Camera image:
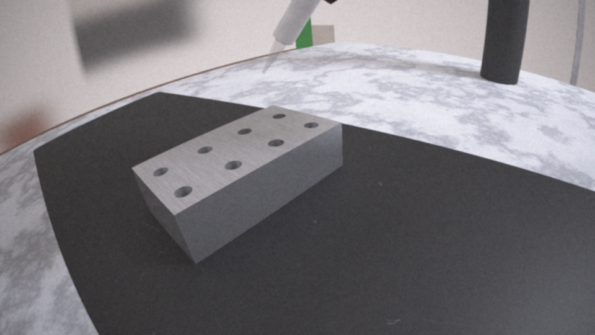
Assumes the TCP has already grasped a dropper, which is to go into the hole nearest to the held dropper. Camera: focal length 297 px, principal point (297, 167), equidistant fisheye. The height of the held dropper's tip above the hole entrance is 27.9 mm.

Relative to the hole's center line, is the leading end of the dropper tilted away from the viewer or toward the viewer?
away
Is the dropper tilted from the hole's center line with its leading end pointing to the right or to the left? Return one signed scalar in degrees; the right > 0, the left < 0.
-32
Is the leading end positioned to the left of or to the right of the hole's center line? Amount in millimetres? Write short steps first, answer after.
Leading end at (263, 73), hole at (279, 116)
Gap along the axis ≈ 27.9 mm
Pushed straight in, it lands at (269, 118)
Its miss has a component of 10.1 px to the left
Scale that way ≈ 1.65 px/mm
Offset = 10.1 / 1.65 = 6.1 mm
Answer: left, 6.1 mm
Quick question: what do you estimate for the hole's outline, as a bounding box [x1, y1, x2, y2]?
[272, 113, 285, 118]
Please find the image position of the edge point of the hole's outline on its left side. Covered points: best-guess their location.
(272, 117)
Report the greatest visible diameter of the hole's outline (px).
14 px
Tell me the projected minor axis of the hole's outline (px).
5 px
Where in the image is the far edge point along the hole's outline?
(278, 113)
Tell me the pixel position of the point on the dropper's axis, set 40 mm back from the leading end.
(297, 14)
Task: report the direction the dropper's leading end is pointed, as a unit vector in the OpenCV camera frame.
[-0.49, 0.60, 0.63]
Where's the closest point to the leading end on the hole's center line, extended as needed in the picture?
(273, 71)
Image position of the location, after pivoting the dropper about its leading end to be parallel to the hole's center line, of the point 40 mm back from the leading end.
(254, 4)
